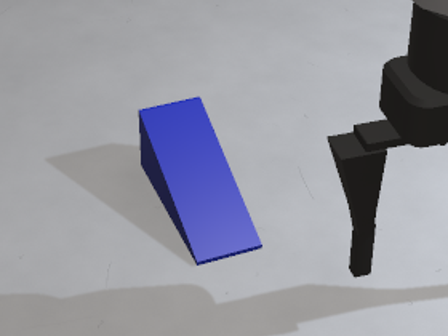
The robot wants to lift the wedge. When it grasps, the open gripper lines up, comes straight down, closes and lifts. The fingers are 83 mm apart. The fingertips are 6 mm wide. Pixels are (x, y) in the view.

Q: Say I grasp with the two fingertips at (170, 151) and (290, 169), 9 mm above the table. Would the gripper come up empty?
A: Yes
